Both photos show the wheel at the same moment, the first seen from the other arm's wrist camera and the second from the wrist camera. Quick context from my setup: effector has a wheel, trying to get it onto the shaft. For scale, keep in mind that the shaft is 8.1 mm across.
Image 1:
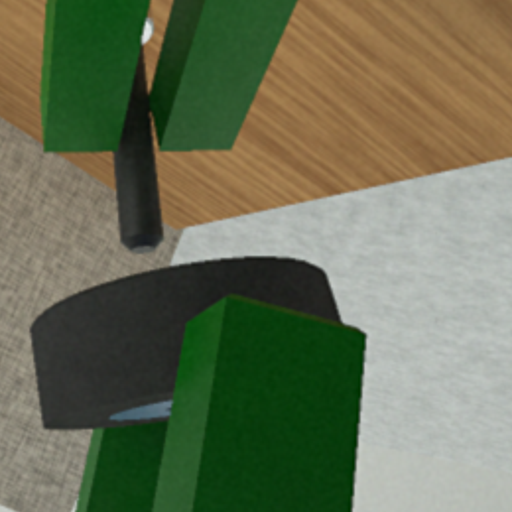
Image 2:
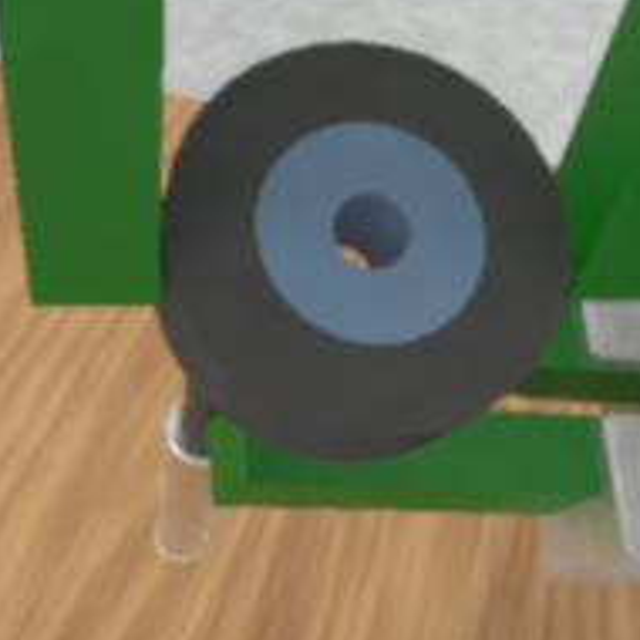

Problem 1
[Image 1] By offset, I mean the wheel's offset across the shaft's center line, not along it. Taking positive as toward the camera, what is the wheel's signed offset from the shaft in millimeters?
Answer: +12 mm
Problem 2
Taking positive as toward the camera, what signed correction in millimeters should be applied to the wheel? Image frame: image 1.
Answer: -12 mm
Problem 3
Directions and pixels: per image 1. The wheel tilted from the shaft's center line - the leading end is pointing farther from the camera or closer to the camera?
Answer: Farther
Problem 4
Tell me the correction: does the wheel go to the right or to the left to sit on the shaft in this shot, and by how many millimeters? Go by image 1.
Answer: To the left, 4 millimeters
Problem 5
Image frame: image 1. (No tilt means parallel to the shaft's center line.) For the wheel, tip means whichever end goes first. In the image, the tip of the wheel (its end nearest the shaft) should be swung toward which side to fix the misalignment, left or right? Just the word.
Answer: right
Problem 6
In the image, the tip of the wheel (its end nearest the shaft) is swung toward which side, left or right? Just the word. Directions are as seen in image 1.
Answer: left
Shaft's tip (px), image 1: (143, 250)
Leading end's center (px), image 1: (172, 306)
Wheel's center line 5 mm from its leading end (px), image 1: (179, 337)
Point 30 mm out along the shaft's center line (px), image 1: (159, 419)
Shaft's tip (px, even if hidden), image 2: (225, 319)
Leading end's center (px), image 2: (337, 279)
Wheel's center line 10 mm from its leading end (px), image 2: (359, 249)
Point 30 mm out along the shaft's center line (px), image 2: (247, 207)
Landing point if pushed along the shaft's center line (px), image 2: (319, 322)
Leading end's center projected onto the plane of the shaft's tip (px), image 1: (163, 227)
